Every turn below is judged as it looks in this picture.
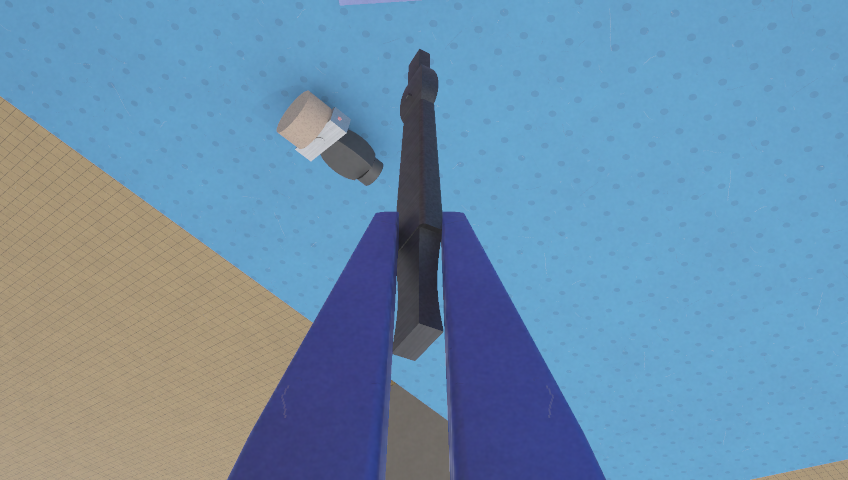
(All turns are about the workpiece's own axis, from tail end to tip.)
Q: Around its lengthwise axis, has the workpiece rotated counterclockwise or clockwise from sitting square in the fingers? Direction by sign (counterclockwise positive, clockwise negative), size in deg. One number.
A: -29.0

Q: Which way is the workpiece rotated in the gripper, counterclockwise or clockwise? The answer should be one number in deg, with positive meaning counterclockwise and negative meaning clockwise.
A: -29.0
